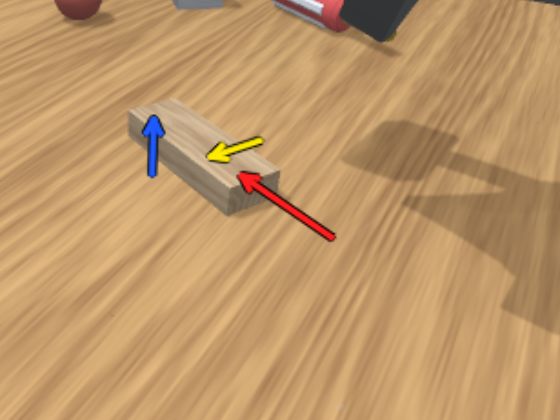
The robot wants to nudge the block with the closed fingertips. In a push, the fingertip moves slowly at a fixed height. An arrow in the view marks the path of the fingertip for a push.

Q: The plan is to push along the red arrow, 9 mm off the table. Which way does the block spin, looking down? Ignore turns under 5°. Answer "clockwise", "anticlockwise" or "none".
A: none
